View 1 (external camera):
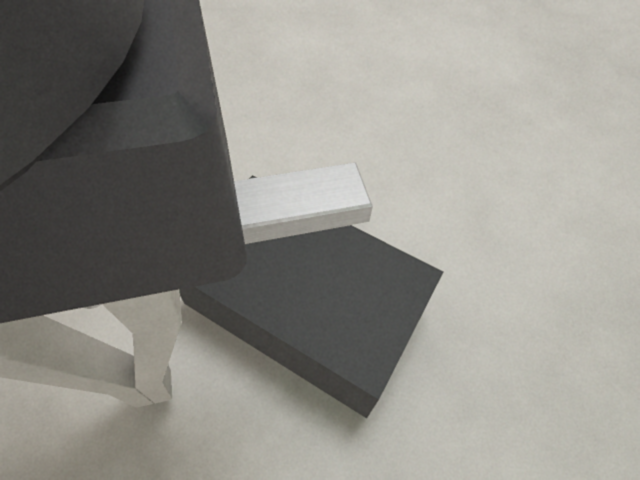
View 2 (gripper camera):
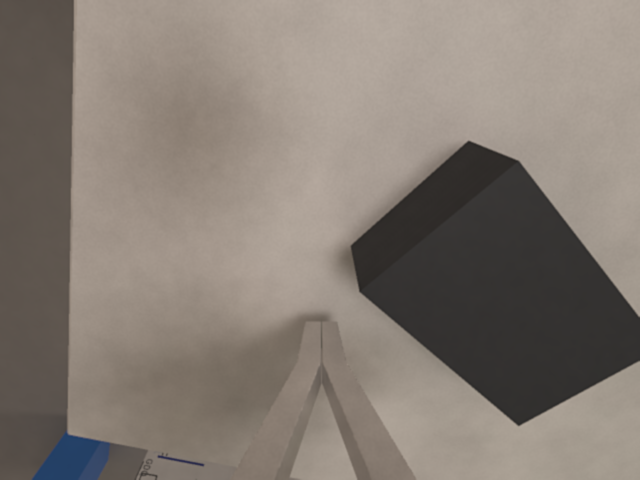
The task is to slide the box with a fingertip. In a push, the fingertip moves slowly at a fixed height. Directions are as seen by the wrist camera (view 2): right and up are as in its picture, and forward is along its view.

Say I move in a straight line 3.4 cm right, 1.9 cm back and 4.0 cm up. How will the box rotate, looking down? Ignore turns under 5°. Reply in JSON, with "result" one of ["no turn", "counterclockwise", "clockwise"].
{"result": "clockwise"}

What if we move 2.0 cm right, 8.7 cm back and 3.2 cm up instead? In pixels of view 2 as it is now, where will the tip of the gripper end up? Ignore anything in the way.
(469, 273)

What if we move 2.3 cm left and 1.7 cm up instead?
(263, 290)
